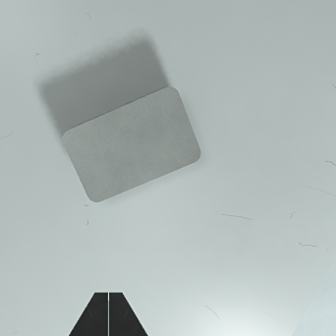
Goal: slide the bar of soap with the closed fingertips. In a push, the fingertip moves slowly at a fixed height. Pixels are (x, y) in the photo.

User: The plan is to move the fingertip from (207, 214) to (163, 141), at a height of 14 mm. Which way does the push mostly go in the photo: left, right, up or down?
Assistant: up

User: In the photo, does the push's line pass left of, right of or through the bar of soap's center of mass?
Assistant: Right of it

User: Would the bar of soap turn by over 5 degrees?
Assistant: Yes.
